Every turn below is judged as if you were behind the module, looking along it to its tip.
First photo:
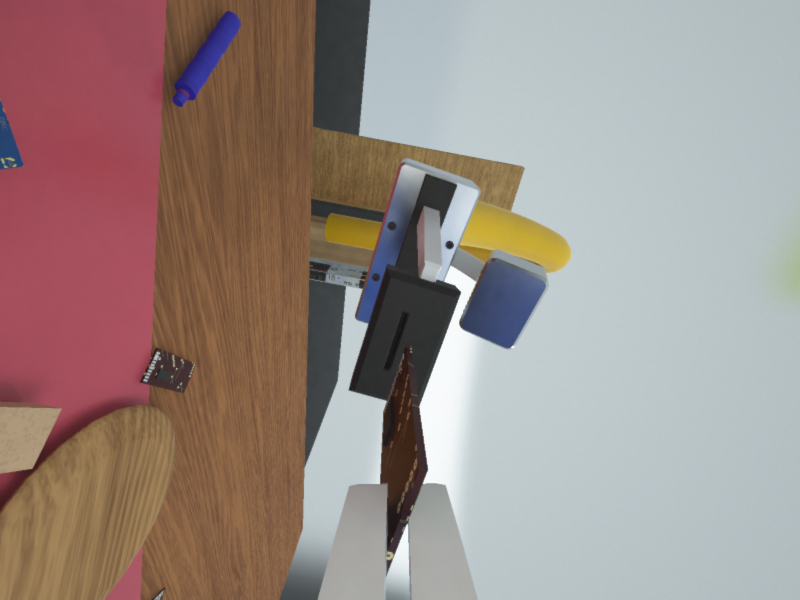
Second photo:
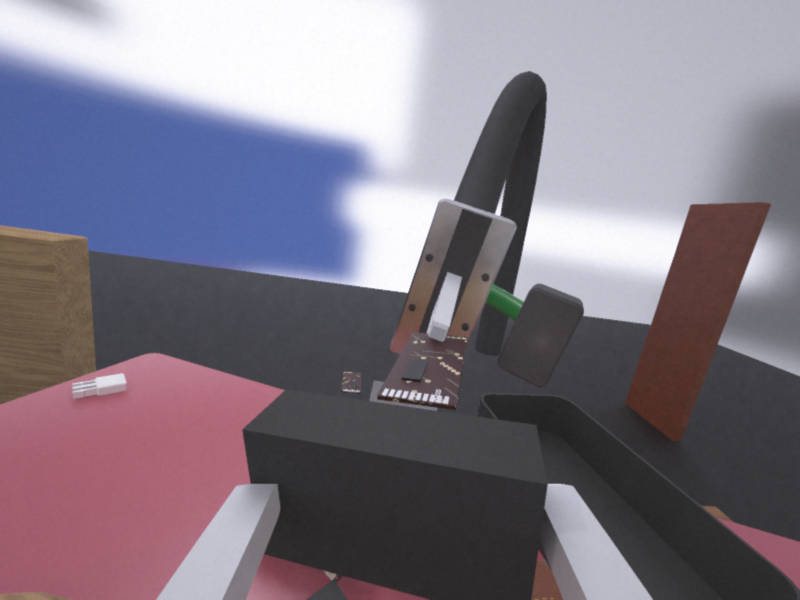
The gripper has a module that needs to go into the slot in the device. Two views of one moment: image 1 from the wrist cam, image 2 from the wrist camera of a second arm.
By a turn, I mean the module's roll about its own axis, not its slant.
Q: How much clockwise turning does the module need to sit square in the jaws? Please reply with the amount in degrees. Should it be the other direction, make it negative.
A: -17.7
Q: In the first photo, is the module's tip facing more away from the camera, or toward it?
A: Away
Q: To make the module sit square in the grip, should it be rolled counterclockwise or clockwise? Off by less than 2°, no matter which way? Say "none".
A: Counterclockwise
